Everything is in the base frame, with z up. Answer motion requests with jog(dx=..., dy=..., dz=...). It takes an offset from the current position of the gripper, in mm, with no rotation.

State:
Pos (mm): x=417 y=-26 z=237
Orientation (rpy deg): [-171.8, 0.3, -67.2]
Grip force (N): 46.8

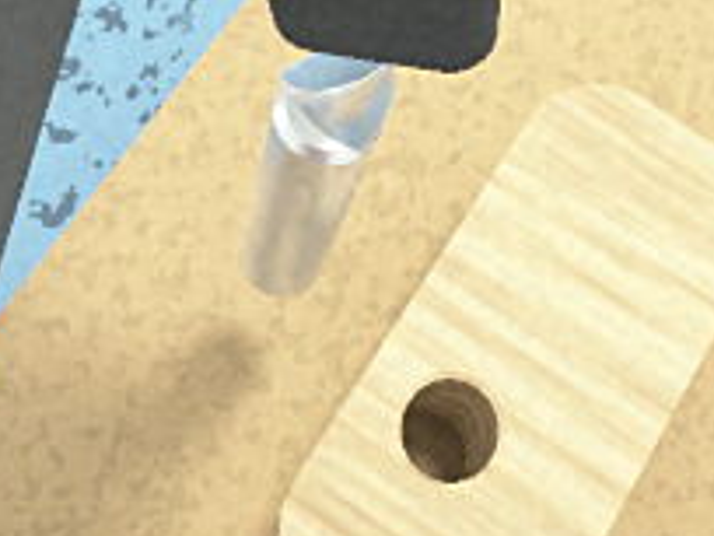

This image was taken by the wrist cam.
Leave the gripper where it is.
jog(dx=0, dy=0, dz=0)
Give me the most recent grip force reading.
46.8 N
